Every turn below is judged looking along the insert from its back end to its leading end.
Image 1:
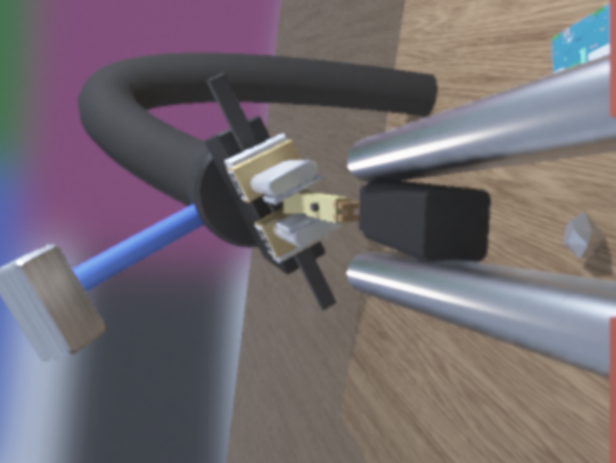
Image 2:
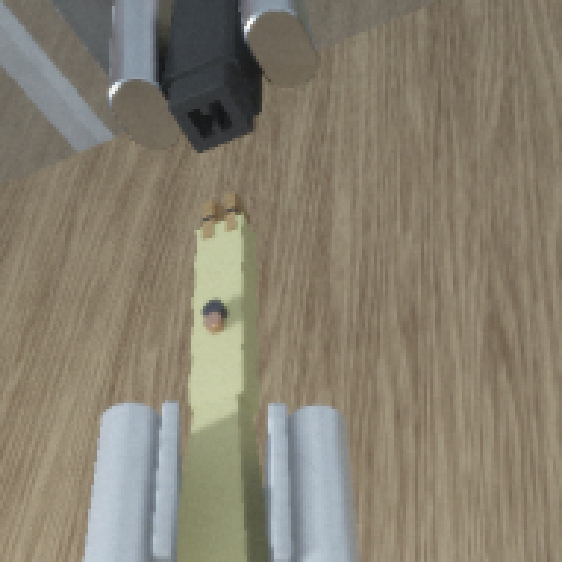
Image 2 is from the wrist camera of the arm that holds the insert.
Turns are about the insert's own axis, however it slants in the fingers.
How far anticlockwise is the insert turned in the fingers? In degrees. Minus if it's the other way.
+25.8
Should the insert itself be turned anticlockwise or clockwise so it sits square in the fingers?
clockwise
